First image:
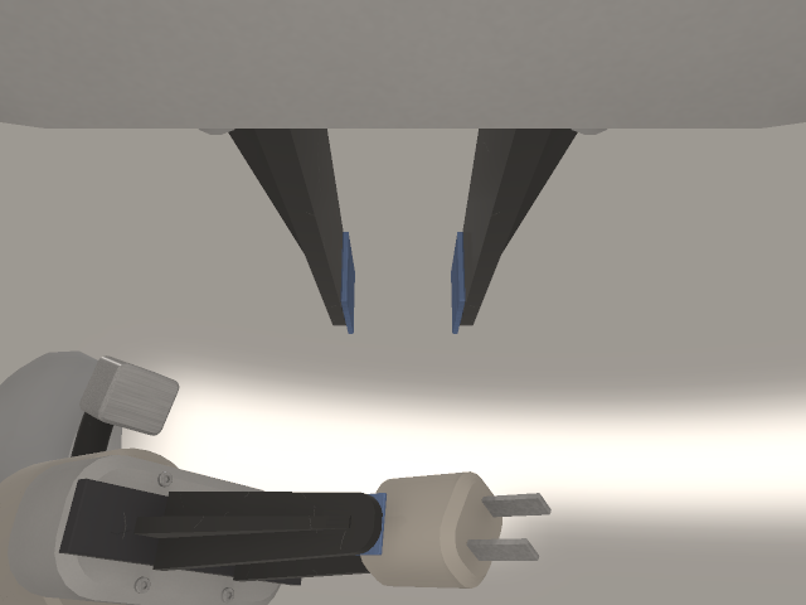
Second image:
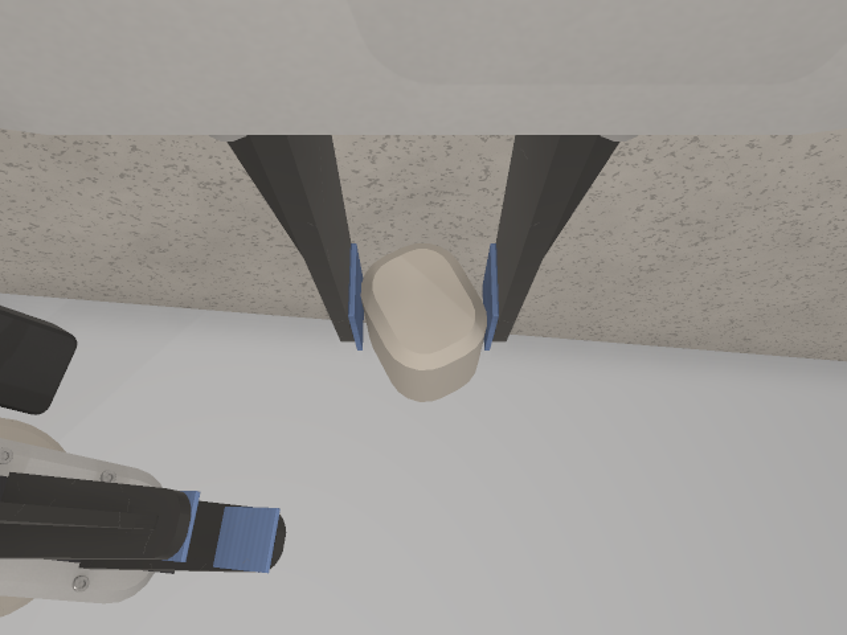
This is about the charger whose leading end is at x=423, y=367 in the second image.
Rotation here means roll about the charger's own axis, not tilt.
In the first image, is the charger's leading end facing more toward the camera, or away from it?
Toward

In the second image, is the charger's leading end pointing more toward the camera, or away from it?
Away

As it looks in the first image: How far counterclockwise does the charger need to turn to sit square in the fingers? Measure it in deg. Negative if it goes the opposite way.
28

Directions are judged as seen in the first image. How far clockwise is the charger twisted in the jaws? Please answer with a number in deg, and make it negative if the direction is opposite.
28
